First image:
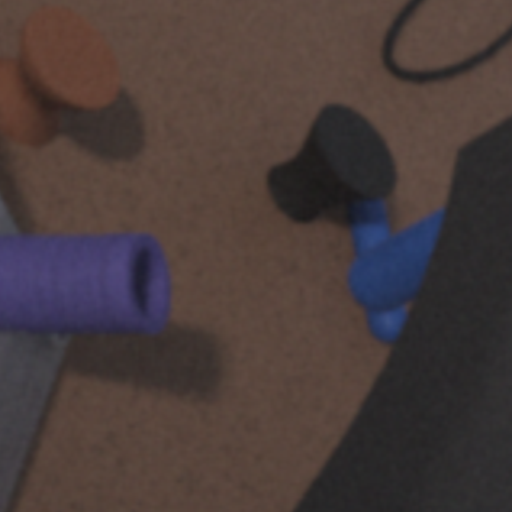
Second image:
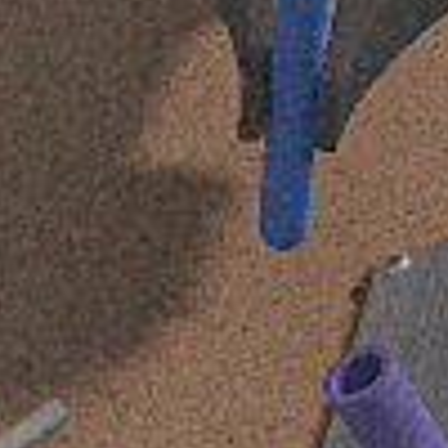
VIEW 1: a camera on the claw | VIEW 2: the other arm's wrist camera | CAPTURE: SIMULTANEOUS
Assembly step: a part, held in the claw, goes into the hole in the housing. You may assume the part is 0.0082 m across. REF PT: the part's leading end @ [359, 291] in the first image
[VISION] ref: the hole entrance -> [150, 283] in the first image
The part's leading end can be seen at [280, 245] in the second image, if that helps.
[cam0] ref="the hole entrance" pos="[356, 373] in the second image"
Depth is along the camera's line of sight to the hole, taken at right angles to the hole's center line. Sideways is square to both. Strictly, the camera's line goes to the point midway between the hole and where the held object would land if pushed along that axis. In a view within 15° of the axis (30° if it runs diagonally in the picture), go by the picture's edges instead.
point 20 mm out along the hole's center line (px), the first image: [294, 276]
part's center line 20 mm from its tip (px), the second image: [288, 148]
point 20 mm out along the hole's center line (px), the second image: [303, 292]
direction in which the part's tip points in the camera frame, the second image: [-0.06, 0.78, 0.63]
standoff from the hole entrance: 0.0286 m
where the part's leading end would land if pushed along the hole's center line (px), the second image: [357, 361]
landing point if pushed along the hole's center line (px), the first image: [146, 301]

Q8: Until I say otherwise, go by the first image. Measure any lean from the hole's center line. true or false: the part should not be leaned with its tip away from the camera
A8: true

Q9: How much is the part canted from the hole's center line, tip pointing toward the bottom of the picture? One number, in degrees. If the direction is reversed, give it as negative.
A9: 18

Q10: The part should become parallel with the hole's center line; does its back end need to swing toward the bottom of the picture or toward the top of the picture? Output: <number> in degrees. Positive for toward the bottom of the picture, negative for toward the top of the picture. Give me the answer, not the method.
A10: 18

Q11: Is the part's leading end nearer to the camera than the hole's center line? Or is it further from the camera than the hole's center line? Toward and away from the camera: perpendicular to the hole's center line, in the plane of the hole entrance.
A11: nearer

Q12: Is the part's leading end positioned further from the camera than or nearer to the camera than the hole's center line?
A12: nearer

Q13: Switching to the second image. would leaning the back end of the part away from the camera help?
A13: yes

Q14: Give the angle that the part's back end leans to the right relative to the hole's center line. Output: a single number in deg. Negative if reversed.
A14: 29

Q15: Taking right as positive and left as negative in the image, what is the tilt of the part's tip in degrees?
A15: -29°
